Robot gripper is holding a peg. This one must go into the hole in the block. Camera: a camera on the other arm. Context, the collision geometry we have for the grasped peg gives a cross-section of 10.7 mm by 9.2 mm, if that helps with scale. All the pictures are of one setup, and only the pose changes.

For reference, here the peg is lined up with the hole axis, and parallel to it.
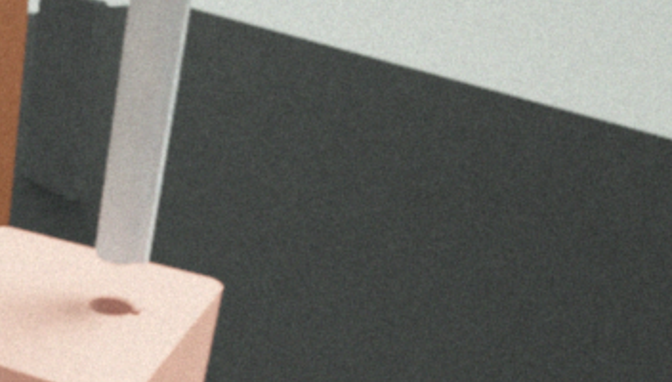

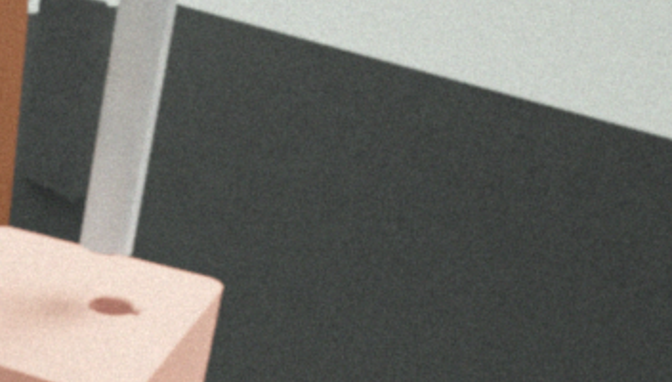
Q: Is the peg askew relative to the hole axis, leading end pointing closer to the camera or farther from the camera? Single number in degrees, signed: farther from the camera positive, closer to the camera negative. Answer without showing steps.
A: -4.2
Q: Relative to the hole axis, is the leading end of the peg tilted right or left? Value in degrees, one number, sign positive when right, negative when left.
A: -1.5
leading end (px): (102, 248)

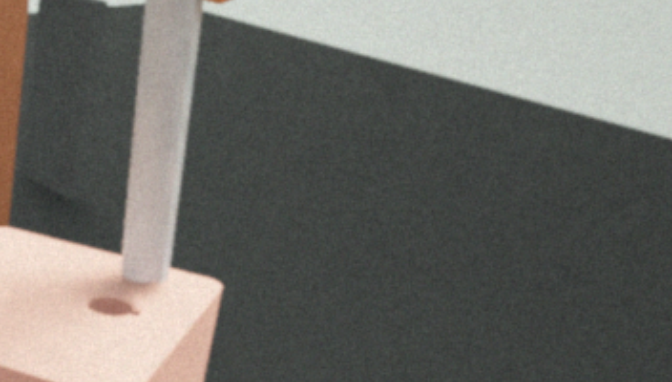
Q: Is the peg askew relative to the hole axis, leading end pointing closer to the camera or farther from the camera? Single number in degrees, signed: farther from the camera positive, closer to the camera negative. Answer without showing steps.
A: 9.6
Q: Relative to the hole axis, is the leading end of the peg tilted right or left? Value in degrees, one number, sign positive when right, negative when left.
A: 2.7
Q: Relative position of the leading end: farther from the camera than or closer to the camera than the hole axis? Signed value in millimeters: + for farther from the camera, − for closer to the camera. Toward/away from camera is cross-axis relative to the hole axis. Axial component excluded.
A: 14.4
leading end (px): (141, 272)

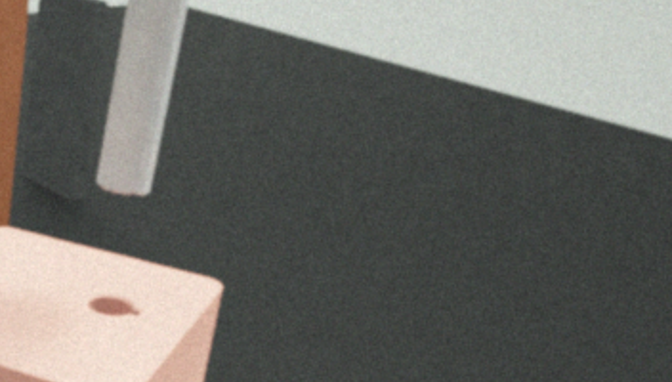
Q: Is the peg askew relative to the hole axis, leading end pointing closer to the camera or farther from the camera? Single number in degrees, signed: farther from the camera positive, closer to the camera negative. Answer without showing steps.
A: 1.1
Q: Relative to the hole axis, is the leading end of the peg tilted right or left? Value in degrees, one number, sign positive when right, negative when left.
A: -2.3
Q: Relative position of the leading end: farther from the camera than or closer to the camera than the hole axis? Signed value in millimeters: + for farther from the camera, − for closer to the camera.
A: -1.4
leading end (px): (119, 185)

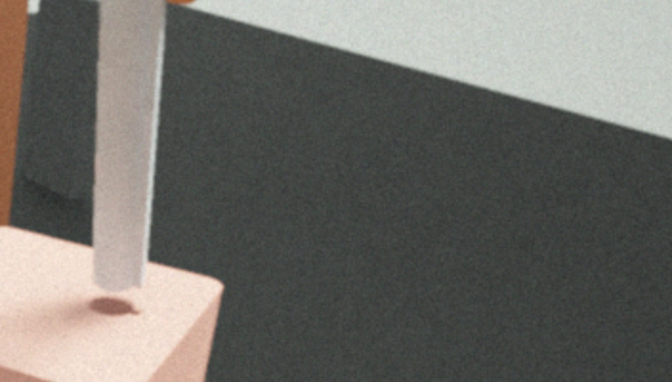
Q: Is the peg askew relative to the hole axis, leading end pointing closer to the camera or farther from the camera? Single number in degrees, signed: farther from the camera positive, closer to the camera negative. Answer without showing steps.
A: 16.7
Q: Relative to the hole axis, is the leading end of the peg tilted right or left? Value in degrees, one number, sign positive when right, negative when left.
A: 4.2
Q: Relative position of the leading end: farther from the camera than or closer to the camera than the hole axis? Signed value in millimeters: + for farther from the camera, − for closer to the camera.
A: 0.0
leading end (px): (114, 279)

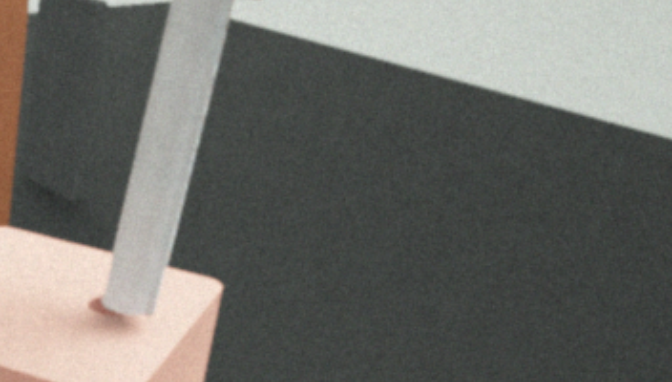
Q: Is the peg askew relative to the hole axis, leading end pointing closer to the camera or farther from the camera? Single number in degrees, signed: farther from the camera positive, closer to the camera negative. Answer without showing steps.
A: -9.5
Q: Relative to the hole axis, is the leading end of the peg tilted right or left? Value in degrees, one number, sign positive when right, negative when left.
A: -4.6
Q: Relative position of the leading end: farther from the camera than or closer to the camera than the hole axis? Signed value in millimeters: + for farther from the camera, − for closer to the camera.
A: -7.9
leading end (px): (123, 308)

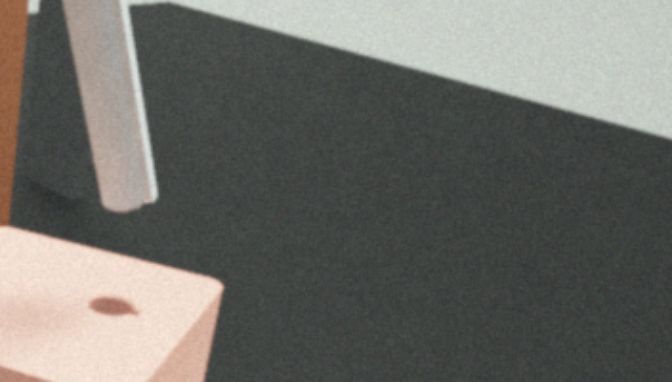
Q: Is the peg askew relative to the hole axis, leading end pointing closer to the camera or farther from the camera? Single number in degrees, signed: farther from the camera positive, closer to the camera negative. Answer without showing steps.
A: 14.1
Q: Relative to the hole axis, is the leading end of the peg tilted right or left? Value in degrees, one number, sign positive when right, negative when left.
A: 15.7
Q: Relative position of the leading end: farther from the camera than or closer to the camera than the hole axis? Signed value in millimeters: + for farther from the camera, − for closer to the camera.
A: 0.0
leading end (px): (126, 199)

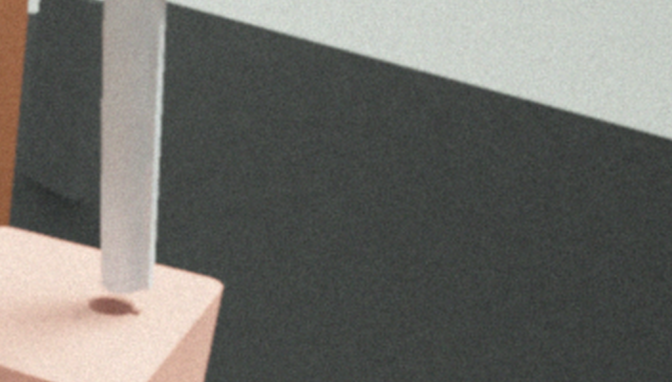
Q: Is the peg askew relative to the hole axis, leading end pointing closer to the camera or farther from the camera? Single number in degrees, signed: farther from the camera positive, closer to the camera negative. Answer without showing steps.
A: 6.7
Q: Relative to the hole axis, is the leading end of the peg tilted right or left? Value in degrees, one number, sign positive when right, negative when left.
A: 6.2
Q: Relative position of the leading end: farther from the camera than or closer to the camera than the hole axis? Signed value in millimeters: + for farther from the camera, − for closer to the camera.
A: -0.4
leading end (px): (122, 284)
